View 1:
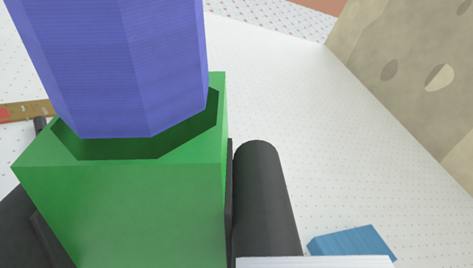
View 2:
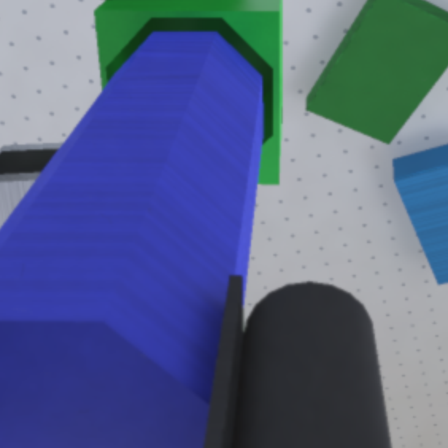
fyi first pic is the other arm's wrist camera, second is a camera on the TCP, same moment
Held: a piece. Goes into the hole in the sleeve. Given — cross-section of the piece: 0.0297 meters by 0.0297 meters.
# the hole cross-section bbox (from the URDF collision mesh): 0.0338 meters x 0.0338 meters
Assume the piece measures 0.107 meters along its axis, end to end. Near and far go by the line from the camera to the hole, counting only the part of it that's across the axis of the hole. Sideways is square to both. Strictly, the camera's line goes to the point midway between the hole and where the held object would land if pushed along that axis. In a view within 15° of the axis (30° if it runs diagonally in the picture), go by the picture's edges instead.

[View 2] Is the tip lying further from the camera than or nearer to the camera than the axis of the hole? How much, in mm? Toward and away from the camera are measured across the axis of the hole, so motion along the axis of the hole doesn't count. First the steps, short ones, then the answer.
View 2: tip at [189, 106], hole at [190, 101]
View 1: tip at [138, 95], hole at [141, 108]
Let g be the gap along the axis, d the offset away from view 2's camera, and s the offset to the right in view 2
s ≈ 0.0 mm
In view 2 it looks 1.0 mm out along the axis: 0.31 g + 0.95 d = 1.0
In view 1 it looks 2.8 mm out along the axis: 0.87 g - 0.35 d + 0.36 s = 2.8
Solving: g = 3.2 mm, d = 0.0 mm
Final answer: 0.0 mm
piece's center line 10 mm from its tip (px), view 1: [126, 50]
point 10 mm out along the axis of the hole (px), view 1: [130, 65]
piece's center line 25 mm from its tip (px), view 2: [172, 148]
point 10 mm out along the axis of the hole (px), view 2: [185, 116]
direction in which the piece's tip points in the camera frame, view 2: [0.02, -0.47, 0.88]
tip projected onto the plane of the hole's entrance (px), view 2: [190, 101]
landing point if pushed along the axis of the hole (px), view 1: [141, 108]
